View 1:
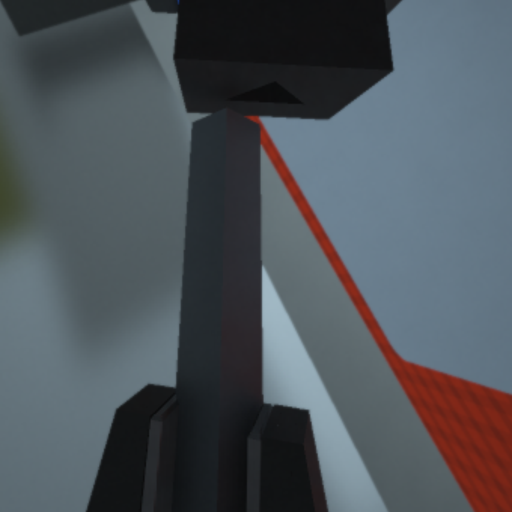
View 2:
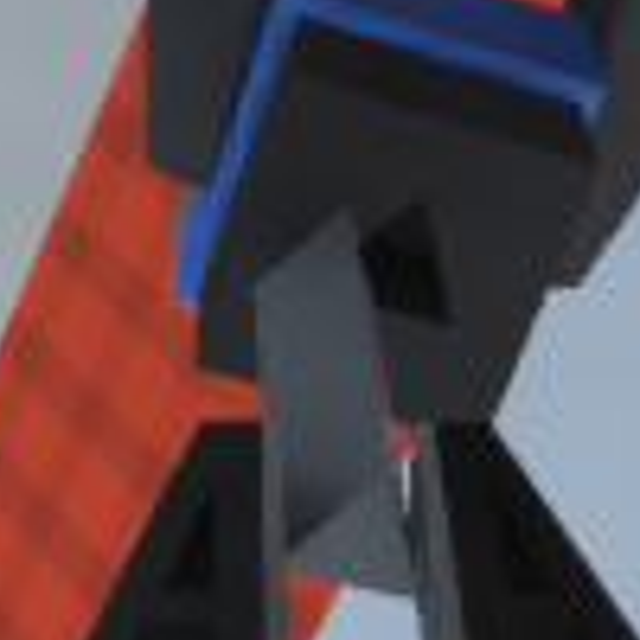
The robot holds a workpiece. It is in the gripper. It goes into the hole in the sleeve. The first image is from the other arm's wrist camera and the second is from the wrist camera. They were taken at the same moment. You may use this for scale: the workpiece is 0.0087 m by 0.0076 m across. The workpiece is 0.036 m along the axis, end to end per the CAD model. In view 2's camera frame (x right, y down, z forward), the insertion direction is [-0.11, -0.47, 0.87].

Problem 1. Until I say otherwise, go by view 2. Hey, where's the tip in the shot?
[326, 270]
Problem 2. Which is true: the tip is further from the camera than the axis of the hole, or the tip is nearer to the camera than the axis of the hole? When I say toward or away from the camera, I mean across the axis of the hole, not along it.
Nearer
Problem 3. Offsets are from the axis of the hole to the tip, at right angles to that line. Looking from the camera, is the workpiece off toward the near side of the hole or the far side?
Near side
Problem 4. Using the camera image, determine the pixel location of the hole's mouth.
[395, 269]
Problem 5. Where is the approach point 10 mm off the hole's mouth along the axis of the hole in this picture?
[402, 337]
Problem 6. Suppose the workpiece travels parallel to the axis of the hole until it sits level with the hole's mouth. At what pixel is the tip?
[325, 250]
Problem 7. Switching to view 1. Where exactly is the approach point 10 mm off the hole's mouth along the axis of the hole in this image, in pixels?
[267, 180]
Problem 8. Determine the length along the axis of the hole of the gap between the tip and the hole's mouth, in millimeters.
3.1 mm
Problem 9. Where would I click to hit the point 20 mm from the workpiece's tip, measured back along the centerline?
[221, 313]
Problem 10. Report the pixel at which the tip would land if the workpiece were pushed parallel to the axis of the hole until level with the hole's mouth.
[227, 94]
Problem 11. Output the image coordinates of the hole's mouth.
[267, 96]
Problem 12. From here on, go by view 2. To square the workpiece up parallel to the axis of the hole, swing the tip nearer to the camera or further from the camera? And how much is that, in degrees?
Nearer, 1°
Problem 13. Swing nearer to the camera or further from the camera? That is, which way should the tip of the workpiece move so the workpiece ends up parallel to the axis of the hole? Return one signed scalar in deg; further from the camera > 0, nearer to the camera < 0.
-1
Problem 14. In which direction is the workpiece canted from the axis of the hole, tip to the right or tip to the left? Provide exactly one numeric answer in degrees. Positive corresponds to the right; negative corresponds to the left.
-2
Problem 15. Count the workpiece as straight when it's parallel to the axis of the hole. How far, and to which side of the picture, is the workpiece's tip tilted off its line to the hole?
2° to the left
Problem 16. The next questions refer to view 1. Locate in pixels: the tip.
[226, 118]
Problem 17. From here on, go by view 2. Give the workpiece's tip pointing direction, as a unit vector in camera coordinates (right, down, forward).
[-0.14, -0.45, 0.88]
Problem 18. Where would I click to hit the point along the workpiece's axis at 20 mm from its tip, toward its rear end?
[343, 411]
